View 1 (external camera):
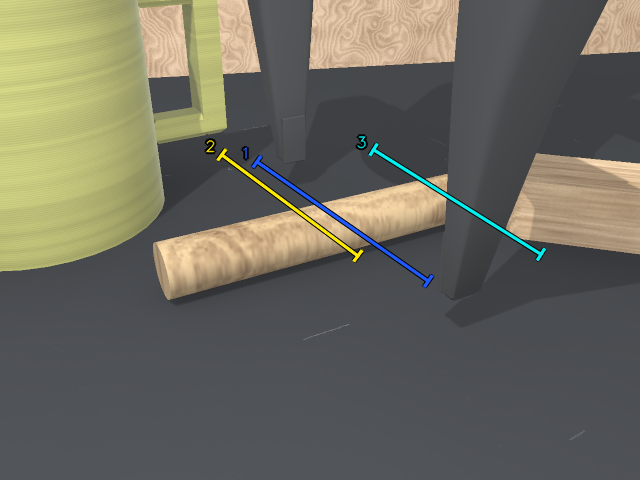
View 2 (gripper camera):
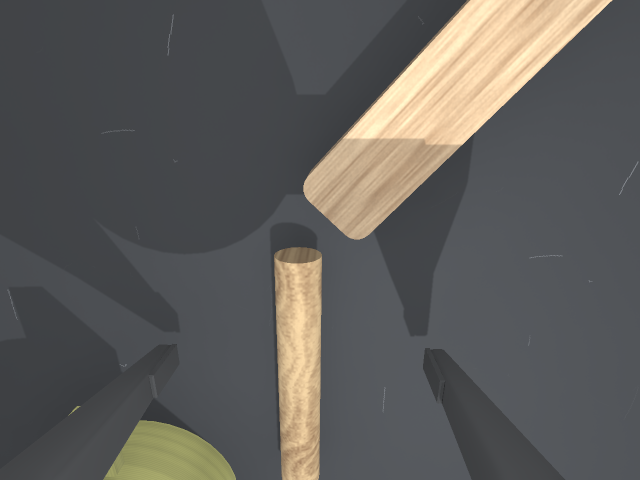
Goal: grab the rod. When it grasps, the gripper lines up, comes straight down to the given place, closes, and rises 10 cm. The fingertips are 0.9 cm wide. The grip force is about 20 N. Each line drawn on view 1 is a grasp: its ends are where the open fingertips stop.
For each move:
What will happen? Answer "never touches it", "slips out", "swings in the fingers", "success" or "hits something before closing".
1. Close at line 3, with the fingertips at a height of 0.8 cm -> success
